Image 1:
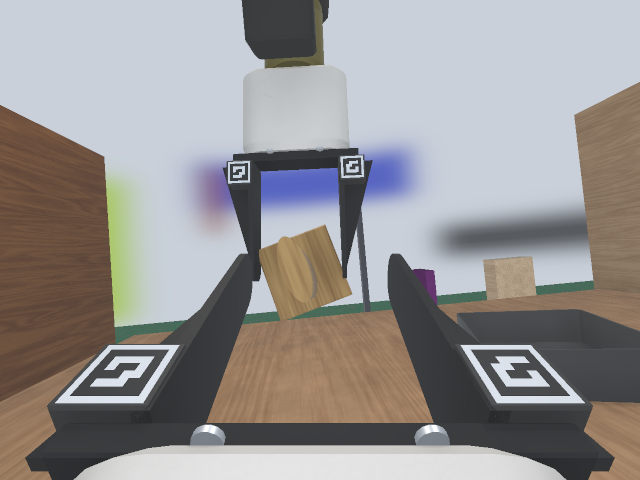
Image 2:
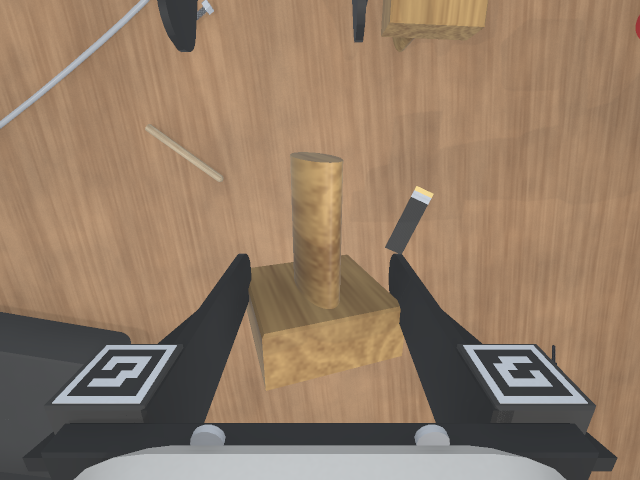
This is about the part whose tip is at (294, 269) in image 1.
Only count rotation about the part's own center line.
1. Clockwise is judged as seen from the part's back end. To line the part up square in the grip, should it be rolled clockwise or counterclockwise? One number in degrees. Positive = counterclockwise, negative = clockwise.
19
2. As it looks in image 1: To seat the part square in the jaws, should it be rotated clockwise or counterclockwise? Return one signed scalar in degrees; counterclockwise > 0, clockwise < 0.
-19
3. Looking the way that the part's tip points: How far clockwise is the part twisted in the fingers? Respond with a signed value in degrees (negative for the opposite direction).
19
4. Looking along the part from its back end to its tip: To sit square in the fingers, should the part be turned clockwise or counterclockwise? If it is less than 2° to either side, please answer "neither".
Counterclockwise
